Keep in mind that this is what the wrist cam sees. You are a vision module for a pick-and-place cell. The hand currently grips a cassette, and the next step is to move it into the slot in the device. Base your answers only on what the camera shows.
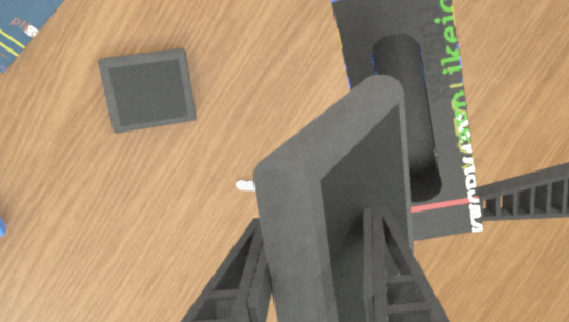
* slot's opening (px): (408, 123)
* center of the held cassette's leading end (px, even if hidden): (390, 171)
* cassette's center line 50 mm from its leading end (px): (294, 291)
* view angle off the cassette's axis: 31°
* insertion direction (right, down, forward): [0.00, -0.44, 0.90]
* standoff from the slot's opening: 2.6 cm
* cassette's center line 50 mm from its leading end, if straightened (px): (403, 313)
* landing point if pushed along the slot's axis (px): (386, 127)
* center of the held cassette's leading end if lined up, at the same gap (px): (415, 166)
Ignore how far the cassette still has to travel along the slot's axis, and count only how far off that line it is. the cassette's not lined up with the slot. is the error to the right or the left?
to the left
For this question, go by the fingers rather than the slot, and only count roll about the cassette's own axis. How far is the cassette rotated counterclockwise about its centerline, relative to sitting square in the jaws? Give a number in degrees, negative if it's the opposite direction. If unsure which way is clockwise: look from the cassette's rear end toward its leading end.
-1
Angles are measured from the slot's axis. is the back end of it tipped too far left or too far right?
left
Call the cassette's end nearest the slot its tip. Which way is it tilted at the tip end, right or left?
right
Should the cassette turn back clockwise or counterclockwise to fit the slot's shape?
counterclockwise
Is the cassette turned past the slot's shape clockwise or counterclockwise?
clockwise
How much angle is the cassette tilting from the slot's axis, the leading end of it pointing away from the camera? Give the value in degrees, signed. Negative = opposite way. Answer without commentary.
5
